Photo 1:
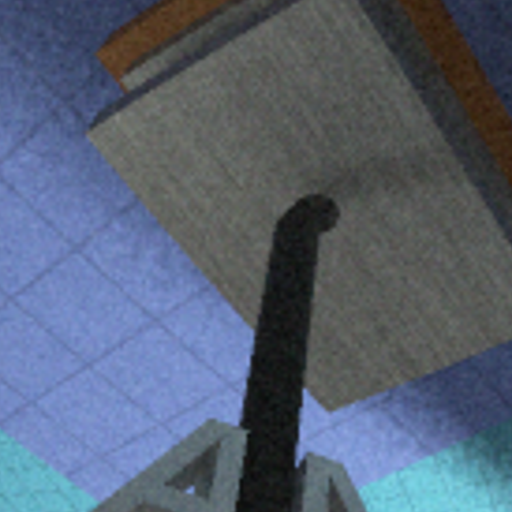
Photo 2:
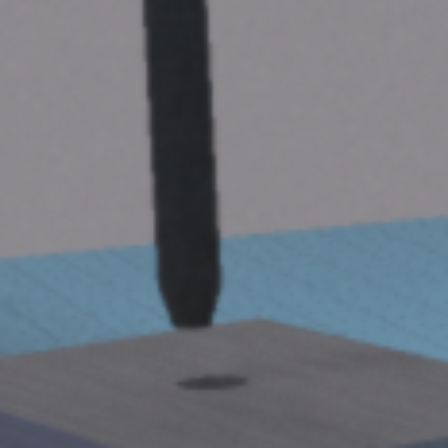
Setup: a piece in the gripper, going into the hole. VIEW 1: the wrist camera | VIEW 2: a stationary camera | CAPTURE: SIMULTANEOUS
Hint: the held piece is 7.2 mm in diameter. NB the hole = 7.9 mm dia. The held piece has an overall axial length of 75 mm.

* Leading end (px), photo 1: (299, 216)
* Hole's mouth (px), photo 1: (315, 213)
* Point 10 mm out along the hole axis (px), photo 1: (310, 249)
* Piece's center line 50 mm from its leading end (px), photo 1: (264, 463)
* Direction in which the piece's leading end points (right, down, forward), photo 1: [0.01, -0.58, 0.81]
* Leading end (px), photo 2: (191, 325)
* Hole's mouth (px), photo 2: (212, 382)
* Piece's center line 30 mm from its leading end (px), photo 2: (177, 54)
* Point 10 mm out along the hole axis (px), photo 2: (206, 291)
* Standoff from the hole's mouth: 5.8 mm
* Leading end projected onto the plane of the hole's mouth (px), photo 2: (195, 377)
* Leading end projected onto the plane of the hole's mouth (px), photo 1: (303, 196)
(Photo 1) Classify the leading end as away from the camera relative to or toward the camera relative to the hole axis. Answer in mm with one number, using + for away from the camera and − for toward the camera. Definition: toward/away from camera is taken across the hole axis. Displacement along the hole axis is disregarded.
-3.0
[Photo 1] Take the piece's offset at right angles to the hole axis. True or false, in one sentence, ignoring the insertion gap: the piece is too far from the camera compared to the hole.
False, it is not too far from the camera.
